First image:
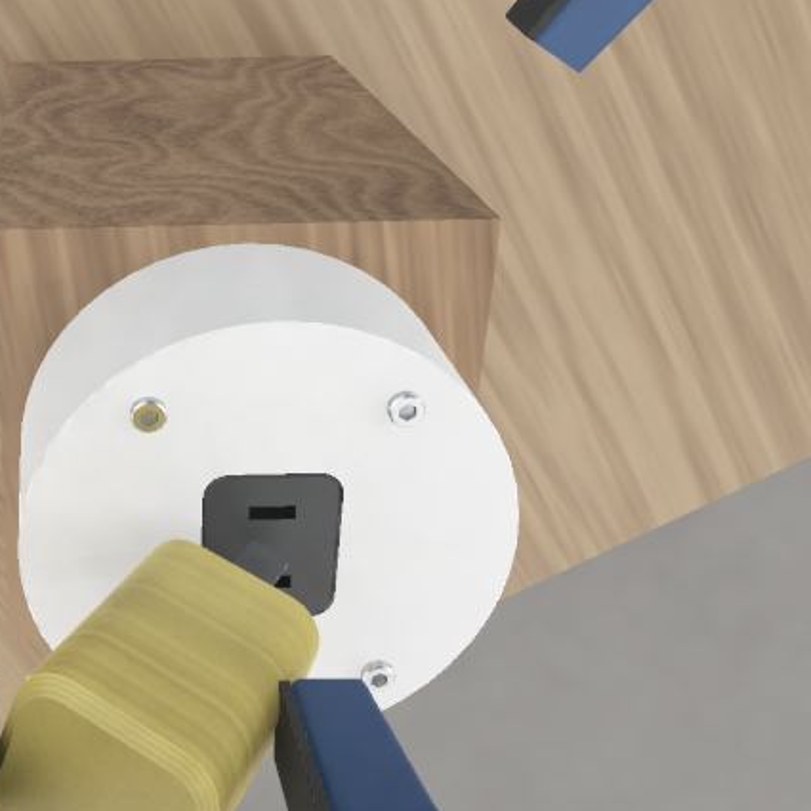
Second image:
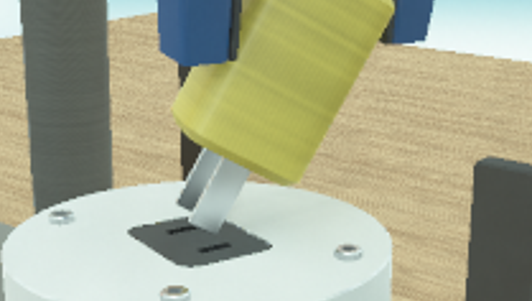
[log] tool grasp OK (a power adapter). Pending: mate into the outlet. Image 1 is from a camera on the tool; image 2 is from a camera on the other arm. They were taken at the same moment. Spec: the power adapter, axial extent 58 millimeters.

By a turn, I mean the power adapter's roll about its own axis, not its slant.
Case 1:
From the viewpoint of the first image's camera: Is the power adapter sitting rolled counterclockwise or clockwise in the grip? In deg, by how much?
18.4° clockwise
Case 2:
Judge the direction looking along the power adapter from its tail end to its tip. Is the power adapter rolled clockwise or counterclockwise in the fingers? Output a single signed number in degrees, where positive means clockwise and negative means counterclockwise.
18.4
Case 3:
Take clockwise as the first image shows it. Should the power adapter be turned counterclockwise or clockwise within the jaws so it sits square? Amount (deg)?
18.4° counterclockwise
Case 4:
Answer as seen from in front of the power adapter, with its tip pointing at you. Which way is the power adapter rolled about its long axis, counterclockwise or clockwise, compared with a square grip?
counterclockwise
